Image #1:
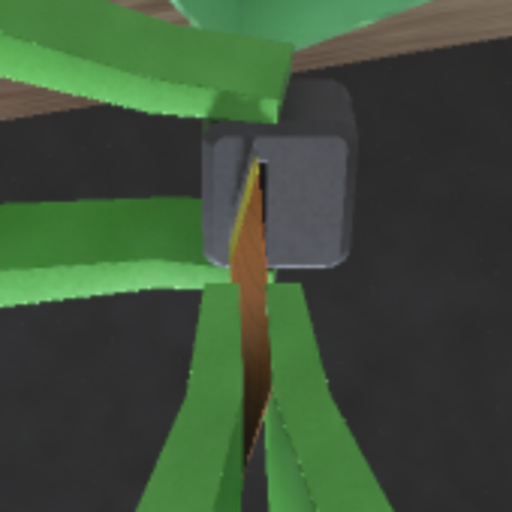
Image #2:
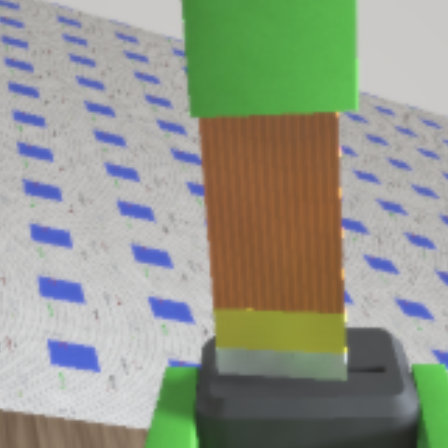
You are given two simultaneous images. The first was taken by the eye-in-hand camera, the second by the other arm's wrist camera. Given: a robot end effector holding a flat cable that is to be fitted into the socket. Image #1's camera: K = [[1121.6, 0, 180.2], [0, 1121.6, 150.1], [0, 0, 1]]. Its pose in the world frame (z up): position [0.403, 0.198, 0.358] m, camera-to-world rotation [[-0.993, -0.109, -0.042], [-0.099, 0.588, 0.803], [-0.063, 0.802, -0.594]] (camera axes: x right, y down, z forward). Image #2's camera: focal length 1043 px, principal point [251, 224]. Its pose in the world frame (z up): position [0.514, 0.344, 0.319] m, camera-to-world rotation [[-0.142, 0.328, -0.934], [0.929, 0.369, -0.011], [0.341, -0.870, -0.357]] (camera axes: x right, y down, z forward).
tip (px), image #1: [241, 189]
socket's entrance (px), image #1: [261, 210]
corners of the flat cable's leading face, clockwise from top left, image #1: [253, 145], [255, 145], [231, 232], [228, 231]
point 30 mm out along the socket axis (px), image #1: [269, 325]
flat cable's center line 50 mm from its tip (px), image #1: [254, 390]
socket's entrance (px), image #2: [315, 369]
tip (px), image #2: [281, 376]
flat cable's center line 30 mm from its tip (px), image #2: [270, 170]
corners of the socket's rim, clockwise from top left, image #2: [247, 367], [383, 365], [384, 370], [247, 372]
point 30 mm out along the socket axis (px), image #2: [315, 168]
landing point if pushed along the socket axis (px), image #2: [281, 381]
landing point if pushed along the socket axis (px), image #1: [241, 187]
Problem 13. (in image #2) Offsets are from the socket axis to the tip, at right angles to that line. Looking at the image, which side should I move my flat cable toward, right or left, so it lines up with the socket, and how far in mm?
Right, 4.8 mm
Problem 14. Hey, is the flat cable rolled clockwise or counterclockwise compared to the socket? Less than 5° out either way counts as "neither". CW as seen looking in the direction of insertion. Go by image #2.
clockwise
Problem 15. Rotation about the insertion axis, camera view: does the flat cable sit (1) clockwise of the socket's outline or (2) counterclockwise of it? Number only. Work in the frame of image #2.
1
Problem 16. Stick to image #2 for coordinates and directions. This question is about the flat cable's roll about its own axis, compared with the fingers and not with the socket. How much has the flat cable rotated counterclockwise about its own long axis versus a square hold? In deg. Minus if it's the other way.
-12.9
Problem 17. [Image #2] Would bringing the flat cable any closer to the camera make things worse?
Yes
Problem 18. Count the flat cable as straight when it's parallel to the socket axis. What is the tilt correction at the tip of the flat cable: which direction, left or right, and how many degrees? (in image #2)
Left, 2.4°
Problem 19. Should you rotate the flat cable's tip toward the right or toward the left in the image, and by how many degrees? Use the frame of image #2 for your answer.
Toward the left, 2.4°
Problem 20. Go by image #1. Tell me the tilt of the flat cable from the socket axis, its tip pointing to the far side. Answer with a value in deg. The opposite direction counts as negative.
2.3
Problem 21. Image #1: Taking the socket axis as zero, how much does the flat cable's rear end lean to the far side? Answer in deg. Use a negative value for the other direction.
-2.3
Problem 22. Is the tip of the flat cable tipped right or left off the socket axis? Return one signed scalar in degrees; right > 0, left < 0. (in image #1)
-0.7
